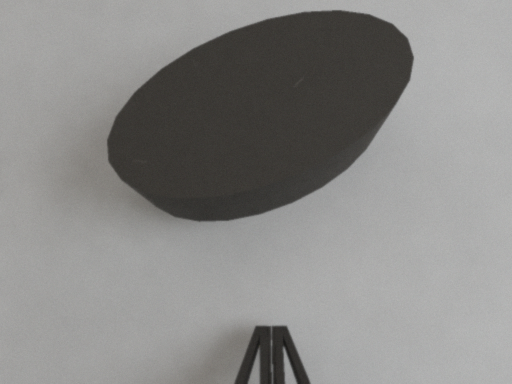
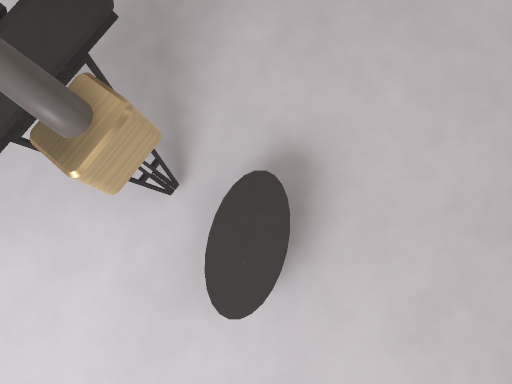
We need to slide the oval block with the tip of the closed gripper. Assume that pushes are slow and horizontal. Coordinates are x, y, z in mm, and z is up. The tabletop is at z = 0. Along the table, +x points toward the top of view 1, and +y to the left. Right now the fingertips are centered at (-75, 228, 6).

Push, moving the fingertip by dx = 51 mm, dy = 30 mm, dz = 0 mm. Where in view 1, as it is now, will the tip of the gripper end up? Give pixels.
(187, 182)

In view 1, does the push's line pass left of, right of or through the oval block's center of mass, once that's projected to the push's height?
Left of it

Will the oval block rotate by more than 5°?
Yes.
